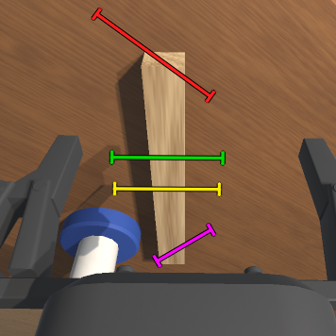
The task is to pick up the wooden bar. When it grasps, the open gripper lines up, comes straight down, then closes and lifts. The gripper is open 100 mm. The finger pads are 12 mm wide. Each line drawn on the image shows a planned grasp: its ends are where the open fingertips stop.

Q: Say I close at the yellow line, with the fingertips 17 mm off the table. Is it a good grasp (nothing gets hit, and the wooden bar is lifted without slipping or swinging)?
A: Yes
